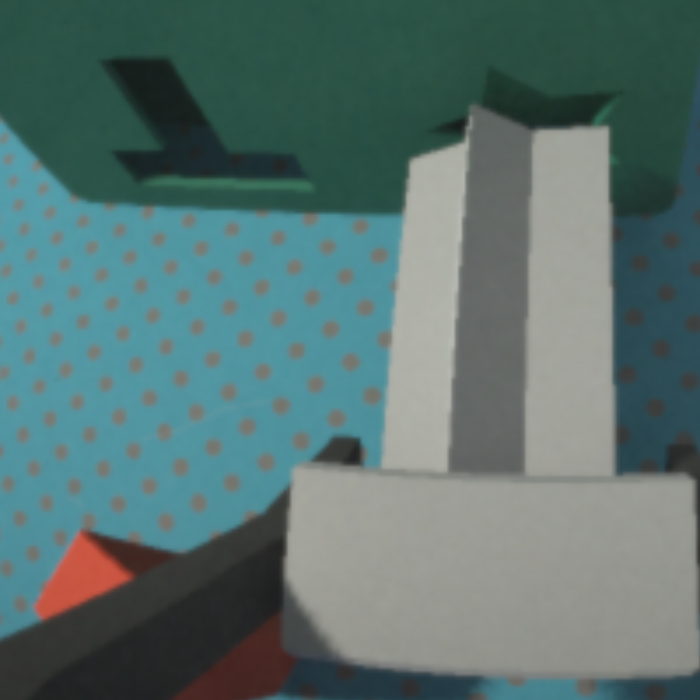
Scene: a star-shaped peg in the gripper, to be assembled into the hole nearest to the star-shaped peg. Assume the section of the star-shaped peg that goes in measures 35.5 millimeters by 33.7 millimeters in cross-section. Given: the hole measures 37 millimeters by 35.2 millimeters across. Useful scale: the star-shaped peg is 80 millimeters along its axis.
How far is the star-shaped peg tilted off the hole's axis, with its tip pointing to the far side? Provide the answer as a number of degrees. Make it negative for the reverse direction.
-3
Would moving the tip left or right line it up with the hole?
right
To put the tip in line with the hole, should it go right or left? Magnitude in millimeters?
2.5 mm right
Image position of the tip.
(517, 160)
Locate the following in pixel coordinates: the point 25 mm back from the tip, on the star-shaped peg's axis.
(512, 299)
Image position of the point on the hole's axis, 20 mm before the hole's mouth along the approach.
(529, 232)
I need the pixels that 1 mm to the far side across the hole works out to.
3.2
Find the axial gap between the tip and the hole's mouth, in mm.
7.0
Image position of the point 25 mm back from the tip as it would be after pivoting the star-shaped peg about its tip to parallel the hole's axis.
(511, 296)
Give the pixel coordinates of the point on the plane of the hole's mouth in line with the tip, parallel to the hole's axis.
(519, 126)
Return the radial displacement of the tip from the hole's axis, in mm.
2.7
